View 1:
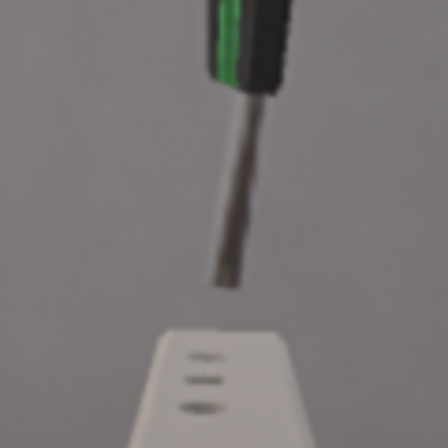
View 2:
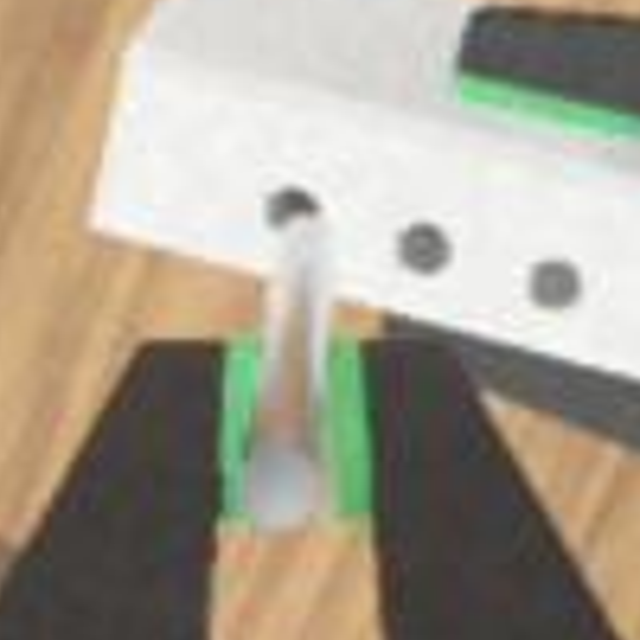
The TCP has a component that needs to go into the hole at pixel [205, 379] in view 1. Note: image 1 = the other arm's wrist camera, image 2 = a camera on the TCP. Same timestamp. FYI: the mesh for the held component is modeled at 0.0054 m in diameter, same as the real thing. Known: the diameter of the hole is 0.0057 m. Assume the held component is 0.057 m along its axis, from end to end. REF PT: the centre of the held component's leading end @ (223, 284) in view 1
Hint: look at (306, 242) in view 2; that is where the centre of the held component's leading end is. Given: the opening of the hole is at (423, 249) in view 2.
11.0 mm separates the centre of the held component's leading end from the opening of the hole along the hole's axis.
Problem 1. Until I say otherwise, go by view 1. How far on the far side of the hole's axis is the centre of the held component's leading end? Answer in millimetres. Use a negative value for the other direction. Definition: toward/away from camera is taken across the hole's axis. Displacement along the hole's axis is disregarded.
11
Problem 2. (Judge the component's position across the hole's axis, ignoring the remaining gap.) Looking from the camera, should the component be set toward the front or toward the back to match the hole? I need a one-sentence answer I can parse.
It should be set toward the front.
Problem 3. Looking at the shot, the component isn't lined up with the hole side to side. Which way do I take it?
Left
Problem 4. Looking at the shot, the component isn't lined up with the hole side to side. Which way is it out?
Right
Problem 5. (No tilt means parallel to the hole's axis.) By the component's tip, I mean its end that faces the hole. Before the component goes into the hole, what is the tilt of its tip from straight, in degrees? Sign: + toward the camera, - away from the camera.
-3°
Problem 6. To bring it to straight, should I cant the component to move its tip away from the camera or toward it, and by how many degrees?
Tip toward the camera, 3°
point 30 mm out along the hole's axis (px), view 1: (209, 150)
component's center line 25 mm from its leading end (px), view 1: (251, 107)
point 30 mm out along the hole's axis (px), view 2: (403, 386)
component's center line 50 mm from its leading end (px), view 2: (283, 442)
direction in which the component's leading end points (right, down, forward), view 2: [0.06, -0.13, 0.99]
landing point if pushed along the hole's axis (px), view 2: (319, 201)
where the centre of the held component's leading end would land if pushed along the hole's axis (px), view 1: (221, 360)
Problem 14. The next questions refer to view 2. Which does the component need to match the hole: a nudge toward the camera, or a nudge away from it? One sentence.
It needs a nudge away from the camera.
